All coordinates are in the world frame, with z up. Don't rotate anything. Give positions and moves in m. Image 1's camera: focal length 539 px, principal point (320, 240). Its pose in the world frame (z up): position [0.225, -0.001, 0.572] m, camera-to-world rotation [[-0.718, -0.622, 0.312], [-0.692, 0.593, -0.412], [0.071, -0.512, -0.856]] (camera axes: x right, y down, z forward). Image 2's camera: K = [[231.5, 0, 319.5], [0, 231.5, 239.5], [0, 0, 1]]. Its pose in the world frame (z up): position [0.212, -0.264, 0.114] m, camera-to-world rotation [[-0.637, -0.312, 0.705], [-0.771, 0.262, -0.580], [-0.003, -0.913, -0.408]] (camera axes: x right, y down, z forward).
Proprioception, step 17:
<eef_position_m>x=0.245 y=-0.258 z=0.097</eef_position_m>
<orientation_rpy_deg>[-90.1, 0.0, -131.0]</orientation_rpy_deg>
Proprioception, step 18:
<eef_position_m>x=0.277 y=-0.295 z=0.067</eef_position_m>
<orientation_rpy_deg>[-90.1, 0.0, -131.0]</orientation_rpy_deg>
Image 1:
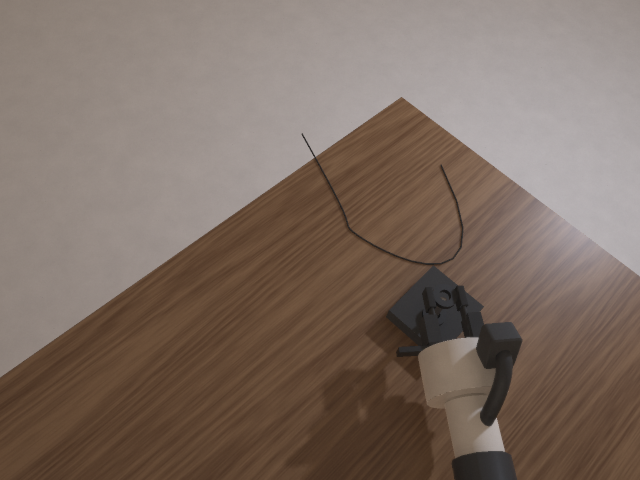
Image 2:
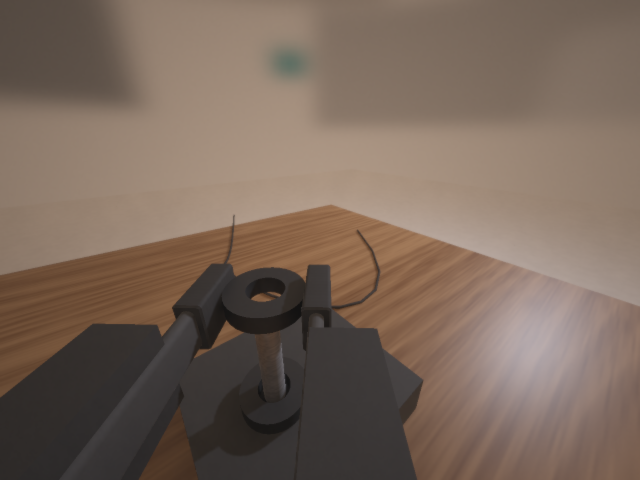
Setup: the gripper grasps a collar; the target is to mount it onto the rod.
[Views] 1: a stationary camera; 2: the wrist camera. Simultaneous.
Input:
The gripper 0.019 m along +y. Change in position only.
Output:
x=0.000 y=0.019 z=0.000

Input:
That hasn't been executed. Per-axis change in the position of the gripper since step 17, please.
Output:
x=0.032 y=-0.037 z=-0.030

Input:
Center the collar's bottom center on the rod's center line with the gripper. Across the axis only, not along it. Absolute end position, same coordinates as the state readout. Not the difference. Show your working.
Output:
Now at x=0.277 y=-0.295 z=0.067
Move by x=-0.002 y=0.002 z=0.000
x: 0.277 - 0.002 = 0.275
y: -0.295 + 0.002 = -0.293
z: 0.067 + 0.000 = 0.067
Answer: x=0.275 y=-0.293 z=0.067

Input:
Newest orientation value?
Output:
[-90.1, 0.0, -131.0]
